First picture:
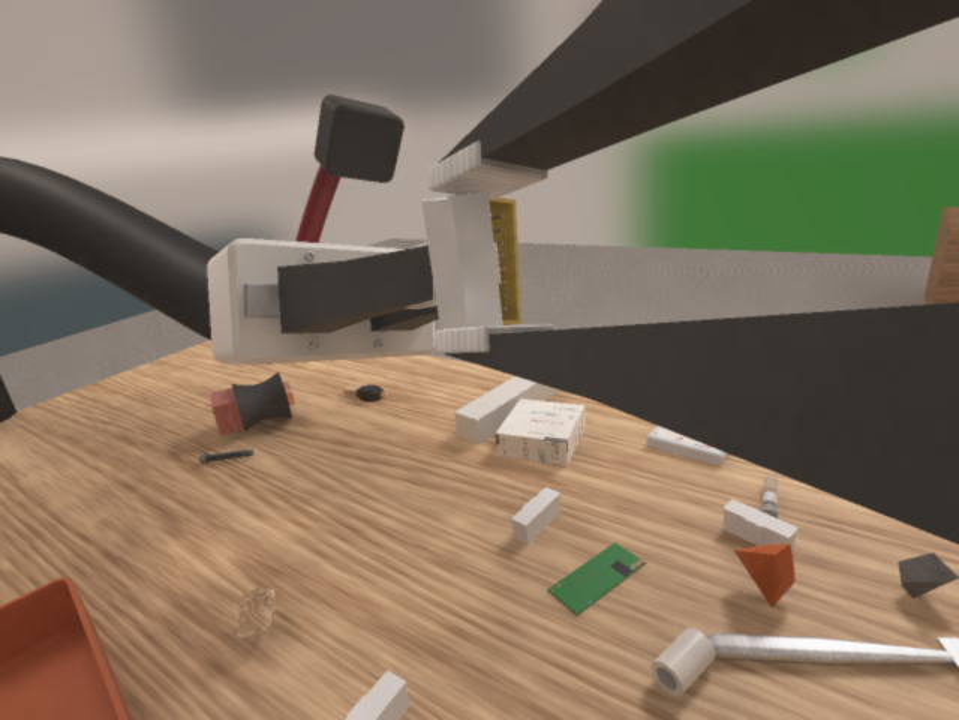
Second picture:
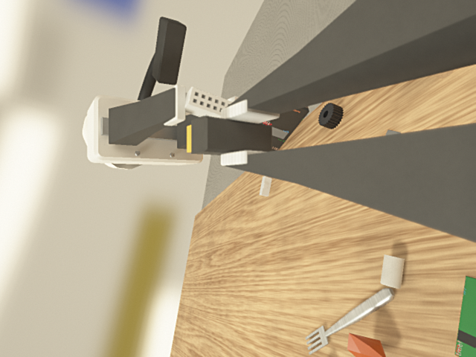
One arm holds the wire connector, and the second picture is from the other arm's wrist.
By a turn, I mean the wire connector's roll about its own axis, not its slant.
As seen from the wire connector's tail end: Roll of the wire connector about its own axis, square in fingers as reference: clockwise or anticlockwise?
anticlockwise

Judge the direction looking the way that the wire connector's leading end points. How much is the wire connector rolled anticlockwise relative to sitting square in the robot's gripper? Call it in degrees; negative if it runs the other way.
13

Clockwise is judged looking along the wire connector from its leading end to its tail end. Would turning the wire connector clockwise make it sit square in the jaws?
no

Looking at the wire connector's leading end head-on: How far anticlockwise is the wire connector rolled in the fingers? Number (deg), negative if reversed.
-13
